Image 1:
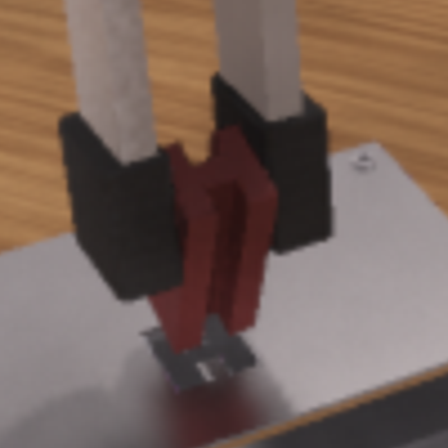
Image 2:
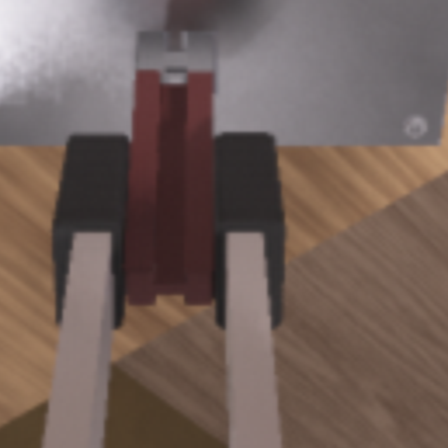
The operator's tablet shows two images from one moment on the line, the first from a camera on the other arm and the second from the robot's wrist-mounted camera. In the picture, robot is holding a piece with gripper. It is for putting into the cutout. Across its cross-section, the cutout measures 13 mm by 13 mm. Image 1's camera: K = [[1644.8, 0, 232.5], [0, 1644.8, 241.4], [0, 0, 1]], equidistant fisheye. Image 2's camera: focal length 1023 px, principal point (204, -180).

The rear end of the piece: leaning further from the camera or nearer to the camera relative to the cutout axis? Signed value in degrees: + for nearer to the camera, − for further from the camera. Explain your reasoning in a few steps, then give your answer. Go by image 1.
If it were straight, the piece would be seen about 49° from end-on
It's seen about 33° from end-on
Its rear end leans 49 - 33 = 16° nearer to the camera, so its leading end points further from the camera
Answer: 16
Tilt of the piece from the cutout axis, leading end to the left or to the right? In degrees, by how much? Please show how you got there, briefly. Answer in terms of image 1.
Leading end at (197, 307)
30 mm back along its center line: (213, 181)
If it were straight, that would be at (187, 138)
The difference has a component of 22.6 px to the right
At about 7.59 px/mm, that's 22.6 / 7.59 = 3.0 mm
Its rear end leans asin(3.0 / 30) = 6° that way, so its leading end points to the left
Answer: left, 6°
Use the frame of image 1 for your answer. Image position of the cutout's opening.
(202, 347)
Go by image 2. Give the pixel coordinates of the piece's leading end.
(174, 89)
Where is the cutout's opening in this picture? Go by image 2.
(175, 64)
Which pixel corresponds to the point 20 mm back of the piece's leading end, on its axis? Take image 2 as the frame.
(171, 205)
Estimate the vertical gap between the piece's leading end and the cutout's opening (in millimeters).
7.1 mm
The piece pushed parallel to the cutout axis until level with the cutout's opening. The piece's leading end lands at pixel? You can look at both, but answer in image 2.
(175, 61)
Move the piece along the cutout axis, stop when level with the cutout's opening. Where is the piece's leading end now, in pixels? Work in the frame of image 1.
(199, 344)
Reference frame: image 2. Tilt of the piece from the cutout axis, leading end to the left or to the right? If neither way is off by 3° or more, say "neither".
neither
